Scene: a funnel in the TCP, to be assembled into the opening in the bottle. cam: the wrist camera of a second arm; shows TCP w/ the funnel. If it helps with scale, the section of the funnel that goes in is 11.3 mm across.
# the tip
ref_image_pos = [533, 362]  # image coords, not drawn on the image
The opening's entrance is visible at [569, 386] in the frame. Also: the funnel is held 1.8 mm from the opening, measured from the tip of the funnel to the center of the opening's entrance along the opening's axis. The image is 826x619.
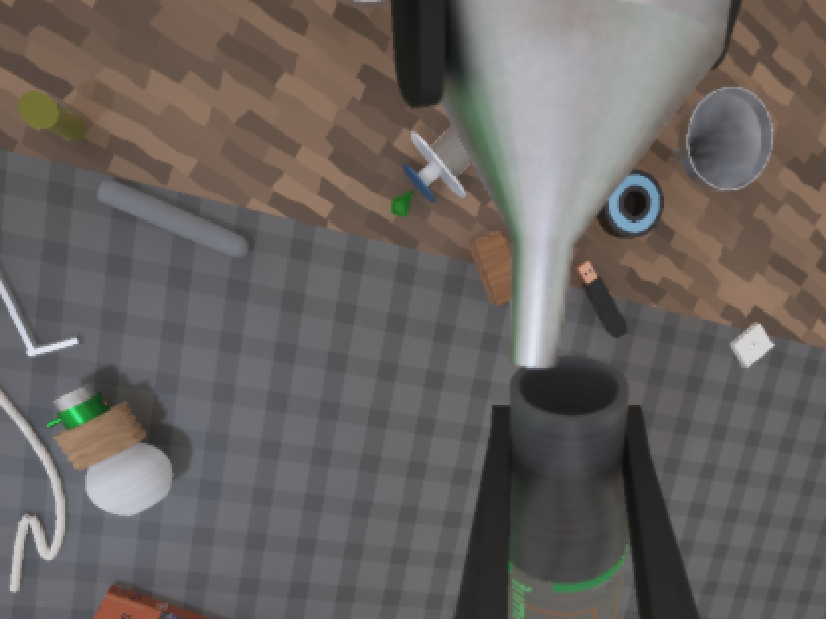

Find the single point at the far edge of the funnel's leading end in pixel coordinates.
[533, 358]

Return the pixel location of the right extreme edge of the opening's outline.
[619, 387]

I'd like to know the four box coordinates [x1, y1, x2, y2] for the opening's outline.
[519, 360, 619, 415]

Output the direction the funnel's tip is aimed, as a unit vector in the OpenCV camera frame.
[-0.08, 0.95, 0.29]

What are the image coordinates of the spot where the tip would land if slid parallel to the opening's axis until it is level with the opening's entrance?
[533, 370]

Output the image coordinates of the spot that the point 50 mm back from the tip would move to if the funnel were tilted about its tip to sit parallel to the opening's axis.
[534, 66]

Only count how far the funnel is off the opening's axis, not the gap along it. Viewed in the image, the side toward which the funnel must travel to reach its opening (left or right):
Right

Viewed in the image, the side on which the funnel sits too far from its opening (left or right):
Left

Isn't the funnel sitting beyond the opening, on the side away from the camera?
Yes

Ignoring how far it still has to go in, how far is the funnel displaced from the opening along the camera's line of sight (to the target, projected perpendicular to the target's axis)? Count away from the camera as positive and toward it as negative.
+5.1 mm

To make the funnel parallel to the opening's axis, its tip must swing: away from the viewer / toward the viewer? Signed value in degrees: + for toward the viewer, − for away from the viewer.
-21

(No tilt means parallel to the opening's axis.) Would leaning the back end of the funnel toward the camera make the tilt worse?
No

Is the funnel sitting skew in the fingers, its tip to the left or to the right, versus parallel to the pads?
left

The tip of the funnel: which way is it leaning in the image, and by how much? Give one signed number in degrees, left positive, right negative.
4°

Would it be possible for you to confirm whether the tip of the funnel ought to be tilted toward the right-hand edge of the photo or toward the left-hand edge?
It ought to be tilted toward the right-hand edge.
